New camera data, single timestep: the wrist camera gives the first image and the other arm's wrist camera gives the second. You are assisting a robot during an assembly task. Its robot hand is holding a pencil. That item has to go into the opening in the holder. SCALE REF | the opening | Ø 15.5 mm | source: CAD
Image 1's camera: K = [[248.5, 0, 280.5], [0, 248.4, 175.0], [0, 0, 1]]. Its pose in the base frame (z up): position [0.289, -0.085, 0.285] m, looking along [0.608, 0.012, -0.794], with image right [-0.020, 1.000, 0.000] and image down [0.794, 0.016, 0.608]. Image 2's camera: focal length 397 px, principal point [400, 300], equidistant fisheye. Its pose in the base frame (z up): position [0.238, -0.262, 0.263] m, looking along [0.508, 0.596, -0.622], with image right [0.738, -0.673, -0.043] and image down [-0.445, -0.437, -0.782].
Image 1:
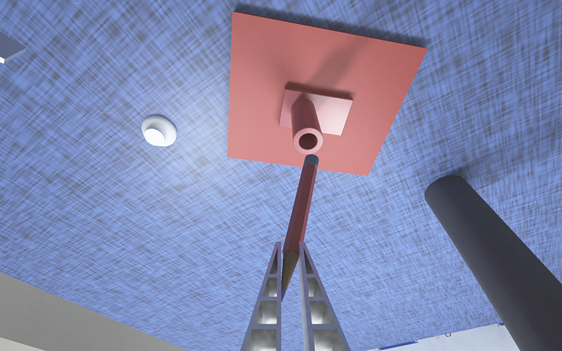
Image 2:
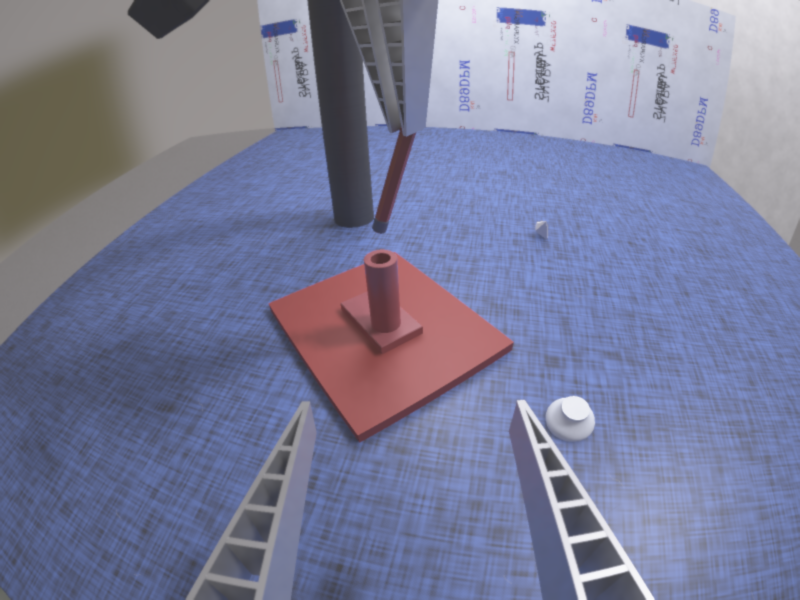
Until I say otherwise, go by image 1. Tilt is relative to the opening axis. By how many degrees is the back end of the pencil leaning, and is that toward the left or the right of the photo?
16°, toward the left.
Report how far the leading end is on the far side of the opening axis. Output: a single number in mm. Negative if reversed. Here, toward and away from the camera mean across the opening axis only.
1.9
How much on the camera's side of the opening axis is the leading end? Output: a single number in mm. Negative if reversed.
-1.9
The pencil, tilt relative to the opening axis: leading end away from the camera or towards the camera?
Towards
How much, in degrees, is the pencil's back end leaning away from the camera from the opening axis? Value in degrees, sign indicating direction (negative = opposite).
9
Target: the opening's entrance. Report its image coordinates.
[308, 141]
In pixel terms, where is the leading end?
[312, 158]
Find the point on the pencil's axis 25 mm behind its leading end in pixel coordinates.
[306, 183]
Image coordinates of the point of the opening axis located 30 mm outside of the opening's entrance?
[311, 161]
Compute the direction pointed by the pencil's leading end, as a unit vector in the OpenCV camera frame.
[0.23, -0.74, 0.63]
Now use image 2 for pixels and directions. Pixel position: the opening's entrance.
[380, 258]
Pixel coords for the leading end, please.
[378, 230]
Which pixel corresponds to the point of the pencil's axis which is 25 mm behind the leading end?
[387, 200]
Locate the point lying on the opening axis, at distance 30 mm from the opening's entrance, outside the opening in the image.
[377, 222]
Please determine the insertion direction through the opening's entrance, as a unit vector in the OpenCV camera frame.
[0.04, 0.78, 0.62]
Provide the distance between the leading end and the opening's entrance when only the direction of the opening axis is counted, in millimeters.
22.7
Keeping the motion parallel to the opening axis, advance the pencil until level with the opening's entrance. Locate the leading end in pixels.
[381, 256]
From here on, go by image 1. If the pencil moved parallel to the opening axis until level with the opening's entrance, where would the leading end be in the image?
[309, 143]
